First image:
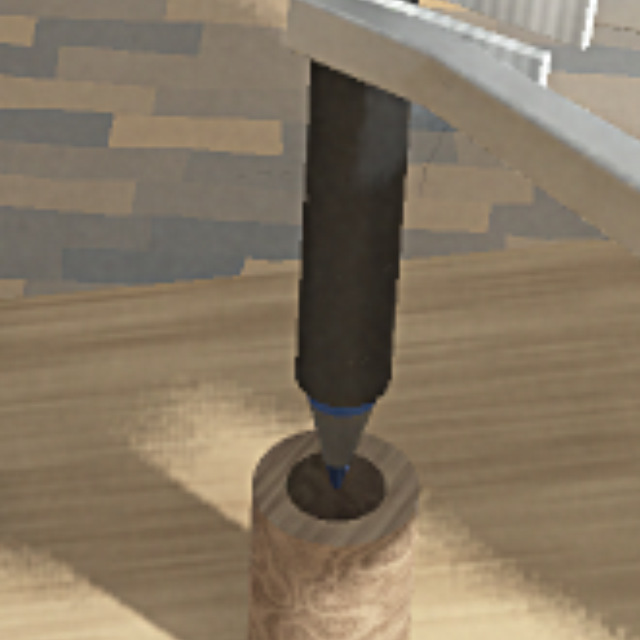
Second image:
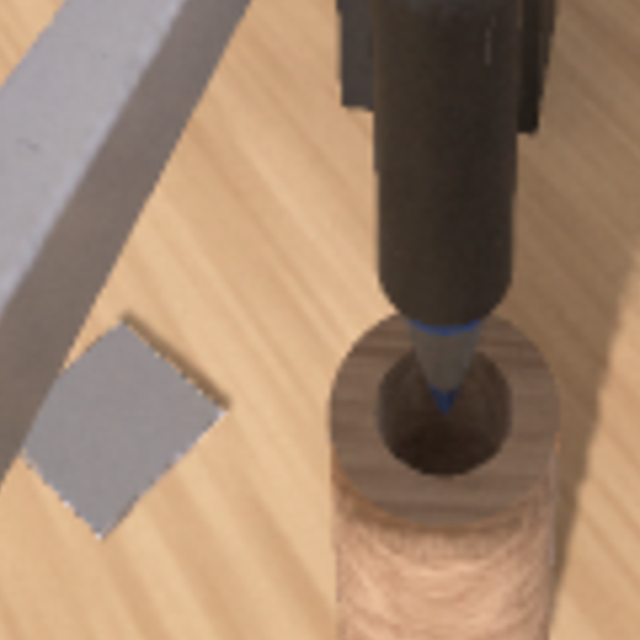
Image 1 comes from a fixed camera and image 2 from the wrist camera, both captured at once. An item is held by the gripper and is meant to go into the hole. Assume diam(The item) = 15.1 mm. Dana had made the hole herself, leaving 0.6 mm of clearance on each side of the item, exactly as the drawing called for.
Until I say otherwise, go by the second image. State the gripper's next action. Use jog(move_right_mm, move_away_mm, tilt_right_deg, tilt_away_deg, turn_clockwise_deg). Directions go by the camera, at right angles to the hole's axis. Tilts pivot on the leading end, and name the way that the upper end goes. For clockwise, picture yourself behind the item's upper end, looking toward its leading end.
jog(0.0, 0.0, 0, 0, 0)
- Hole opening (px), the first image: (336, 485)
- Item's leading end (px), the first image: (336, 485)
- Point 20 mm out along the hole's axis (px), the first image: (341, 395)
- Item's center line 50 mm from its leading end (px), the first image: (350, 250)
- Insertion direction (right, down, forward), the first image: [-0.01, 0.74, 0.67]
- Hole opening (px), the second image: (444, 407)
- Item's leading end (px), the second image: (444, 406)
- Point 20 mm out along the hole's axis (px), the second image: (443, 291)
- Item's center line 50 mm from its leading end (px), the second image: (446, 96)
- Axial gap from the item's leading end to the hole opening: 0.2 mm
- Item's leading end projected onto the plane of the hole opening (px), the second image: (444, 407)
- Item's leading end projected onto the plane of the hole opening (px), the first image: (336, 485)
